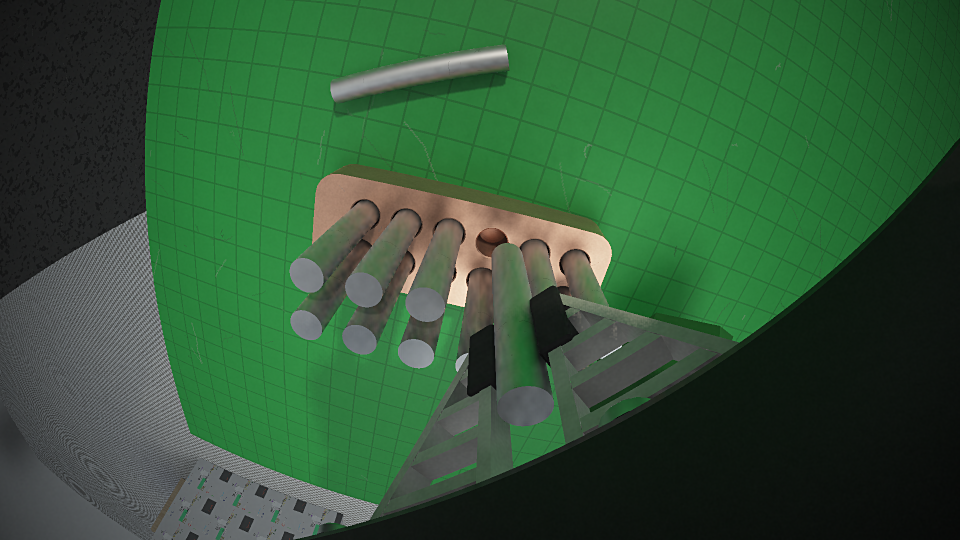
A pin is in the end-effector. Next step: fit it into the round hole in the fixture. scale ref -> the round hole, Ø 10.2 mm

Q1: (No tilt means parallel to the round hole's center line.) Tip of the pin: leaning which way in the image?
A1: Left
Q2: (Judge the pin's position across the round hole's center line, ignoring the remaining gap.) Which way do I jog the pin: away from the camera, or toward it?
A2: away
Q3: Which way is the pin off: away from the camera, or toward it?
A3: toward
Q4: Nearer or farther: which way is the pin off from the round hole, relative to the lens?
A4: Nearer
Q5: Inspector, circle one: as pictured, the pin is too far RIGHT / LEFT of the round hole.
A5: Right
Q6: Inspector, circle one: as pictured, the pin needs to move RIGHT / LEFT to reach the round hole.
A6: Left
